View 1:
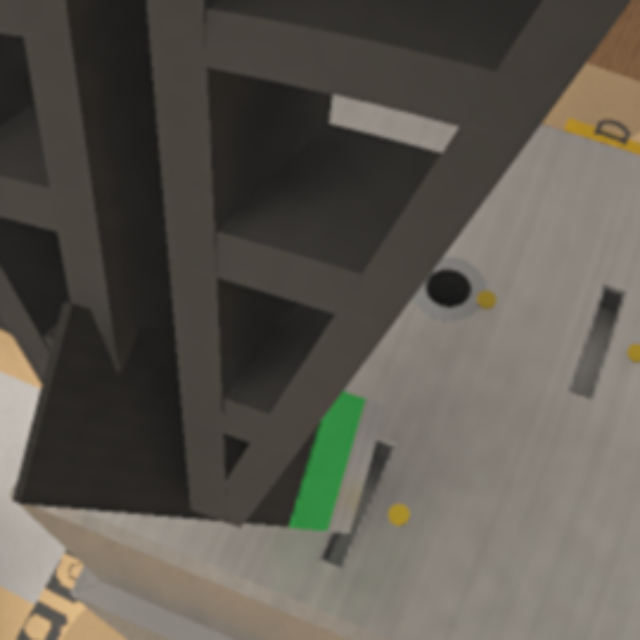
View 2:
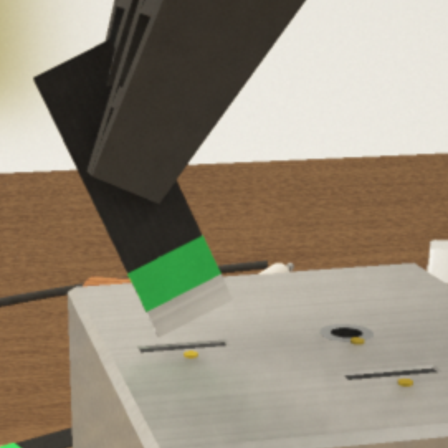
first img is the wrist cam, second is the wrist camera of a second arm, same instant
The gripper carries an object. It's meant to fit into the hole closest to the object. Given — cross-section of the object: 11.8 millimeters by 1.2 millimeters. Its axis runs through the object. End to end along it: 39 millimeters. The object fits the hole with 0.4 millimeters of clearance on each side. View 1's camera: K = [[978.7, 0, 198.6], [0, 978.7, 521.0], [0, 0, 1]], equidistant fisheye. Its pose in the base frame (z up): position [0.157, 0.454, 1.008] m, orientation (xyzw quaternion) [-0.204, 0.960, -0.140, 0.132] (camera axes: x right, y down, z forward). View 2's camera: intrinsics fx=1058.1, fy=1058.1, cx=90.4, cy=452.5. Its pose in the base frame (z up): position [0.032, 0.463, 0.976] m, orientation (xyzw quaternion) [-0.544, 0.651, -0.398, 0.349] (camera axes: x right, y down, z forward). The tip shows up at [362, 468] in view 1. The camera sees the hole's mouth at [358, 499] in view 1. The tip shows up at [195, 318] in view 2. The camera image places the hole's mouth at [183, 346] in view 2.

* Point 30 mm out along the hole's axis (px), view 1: [335, 340]
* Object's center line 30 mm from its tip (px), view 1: [146, 423]
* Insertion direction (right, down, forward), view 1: [0.20, 0.32, 0.93]
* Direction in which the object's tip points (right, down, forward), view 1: [0.60, 0.05, 0.80]
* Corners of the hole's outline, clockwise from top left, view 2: [139, 347], [224, 340], [228, 344], [142, 351]
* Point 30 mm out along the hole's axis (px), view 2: [187, 131]
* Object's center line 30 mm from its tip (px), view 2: [101, 122]
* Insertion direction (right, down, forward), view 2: [0.02, 0.90, 0.44]
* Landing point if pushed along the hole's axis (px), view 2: [194, 344]
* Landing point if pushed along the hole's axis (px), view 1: [364, 484]

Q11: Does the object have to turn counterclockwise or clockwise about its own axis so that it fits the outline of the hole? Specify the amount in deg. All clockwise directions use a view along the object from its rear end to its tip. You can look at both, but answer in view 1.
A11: 0°

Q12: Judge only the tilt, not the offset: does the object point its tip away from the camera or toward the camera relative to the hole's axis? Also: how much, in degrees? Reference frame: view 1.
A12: Away, 12°

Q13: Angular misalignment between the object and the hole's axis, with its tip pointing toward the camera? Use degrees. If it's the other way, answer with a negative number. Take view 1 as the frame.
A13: -12

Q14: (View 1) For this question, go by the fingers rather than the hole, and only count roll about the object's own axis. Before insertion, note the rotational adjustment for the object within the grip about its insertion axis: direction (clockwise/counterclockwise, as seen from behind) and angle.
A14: Clockwise, 4°

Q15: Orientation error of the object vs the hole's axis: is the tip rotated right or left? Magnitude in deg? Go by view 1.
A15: Right, 26°

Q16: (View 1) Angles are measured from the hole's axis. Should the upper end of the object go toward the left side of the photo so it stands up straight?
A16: No

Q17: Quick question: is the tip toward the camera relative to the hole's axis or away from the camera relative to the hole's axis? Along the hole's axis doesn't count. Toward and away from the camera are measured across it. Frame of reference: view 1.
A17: Away

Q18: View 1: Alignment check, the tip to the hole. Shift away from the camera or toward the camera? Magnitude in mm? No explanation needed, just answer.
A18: Toward, 1 mm
